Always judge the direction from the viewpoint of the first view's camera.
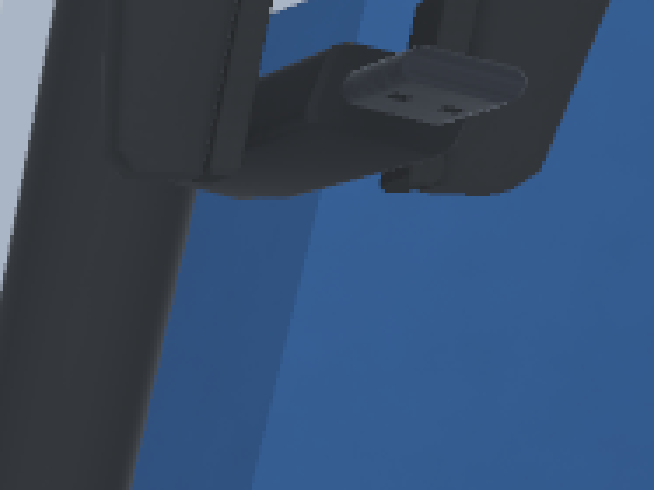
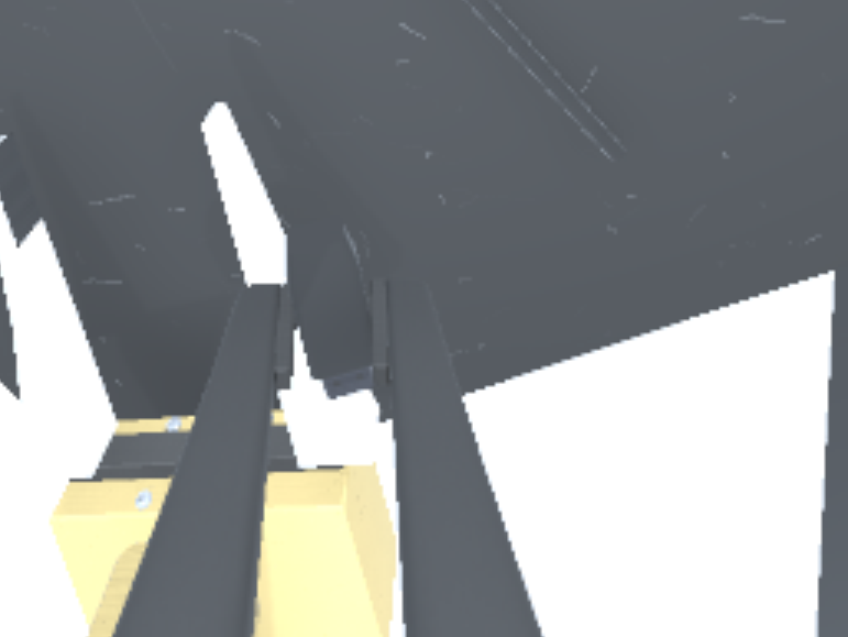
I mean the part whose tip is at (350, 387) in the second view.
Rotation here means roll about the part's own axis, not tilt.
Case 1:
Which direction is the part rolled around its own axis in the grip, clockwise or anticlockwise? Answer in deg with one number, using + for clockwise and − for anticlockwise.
10
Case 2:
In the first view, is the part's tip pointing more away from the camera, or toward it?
Toward
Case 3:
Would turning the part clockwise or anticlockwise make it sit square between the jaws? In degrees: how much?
Anticlockwise, 10 degrees
